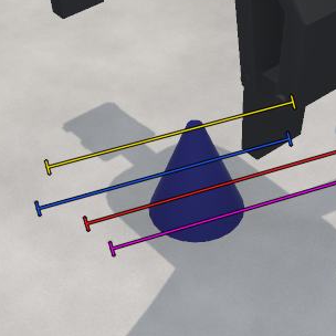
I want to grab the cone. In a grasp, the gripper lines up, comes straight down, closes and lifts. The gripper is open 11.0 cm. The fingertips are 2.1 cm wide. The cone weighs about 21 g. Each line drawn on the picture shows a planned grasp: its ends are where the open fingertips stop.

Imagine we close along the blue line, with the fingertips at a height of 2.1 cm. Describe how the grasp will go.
It's held firmly, and lifts cleanly.
